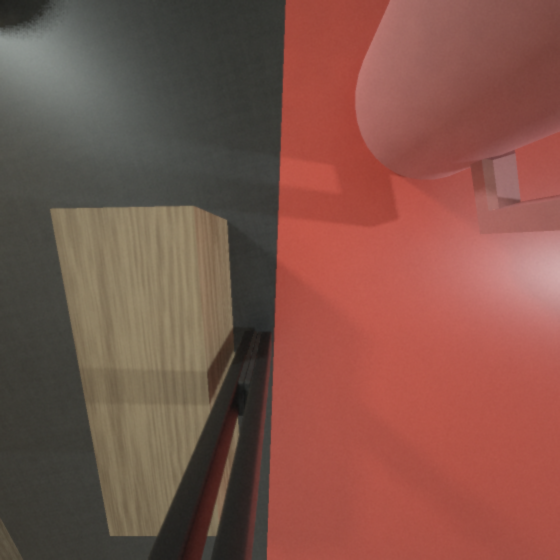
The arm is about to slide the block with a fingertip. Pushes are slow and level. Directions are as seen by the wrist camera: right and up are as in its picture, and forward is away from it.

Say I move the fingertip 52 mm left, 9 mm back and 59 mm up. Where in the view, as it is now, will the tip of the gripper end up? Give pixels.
(150, 228)

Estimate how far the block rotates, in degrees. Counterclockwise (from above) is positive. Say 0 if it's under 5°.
26
